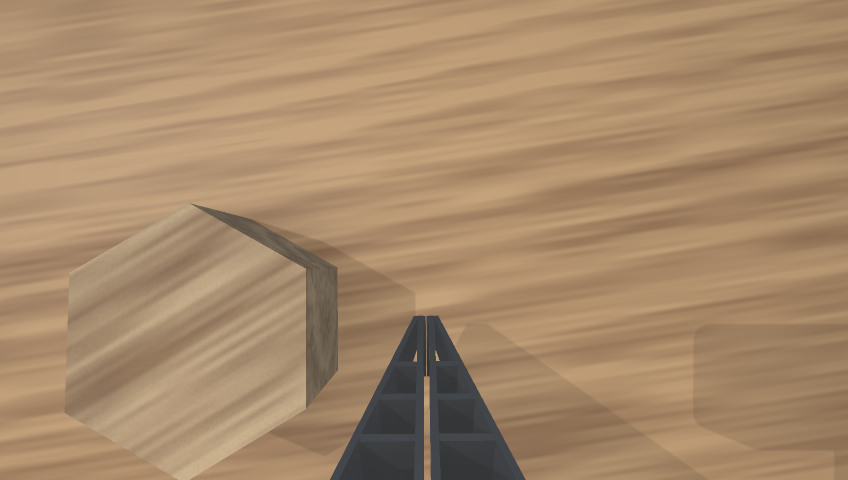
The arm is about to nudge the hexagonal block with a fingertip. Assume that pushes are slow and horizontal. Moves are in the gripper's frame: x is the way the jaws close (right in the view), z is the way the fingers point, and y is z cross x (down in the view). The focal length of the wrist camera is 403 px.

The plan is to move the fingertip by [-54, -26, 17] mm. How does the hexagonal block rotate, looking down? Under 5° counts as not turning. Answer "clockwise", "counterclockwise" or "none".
counterclockwise

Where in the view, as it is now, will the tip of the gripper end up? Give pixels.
[266, 236]

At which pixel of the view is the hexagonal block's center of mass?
[223, 328]

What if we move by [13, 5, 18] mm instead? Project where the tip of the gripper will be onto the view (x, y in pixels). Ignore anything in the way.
[461, 307]

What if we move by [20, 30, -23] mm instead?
[488, 451]

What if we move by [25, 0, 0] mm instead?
[501, 328]
